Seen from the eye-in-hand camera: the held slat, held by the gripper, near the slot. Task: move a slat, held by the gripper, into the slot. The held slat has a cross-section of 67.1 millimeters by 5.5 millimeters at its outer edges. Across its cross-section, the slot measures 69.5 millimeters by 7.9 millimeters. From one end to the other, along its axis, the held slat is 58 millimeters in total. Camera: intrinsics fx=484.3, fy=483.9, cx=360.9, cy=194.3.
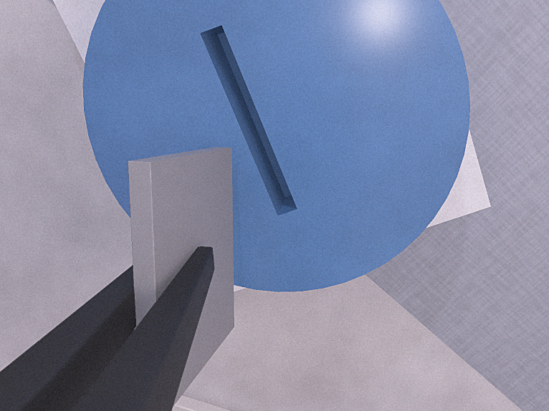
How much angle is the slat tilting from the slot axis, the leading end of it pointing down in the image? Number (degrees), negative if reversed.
8

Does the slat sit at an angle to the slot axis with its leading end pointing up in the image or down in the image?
down

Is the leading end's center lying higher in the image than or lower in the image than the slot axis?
lower

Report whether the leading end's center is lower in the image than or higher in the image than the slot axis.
lower

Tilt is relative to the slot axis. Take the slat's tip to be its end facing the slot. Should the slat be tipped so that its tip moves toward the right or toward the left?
Its tip should move toward the left.

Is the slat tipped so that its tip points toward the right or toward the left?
Its tip points toward the right.

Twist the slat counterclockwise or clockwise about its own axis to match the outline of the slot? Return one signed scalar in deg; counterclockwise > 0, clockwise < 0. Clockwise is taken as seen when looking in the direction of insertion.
21
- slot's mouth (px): (251, 126)
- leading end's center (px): (225, 239)
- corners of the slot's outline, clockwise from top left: (200, 33), (221, 25), (297, 209), (277, 215)
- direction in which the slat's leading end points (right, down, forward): [0.07, -0.16, 0.99]
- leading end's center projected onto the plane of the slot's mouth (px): (231, 230)
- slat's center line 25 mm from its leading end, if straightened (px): (207, 269)
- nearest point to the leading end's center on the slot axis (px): (246, 130)
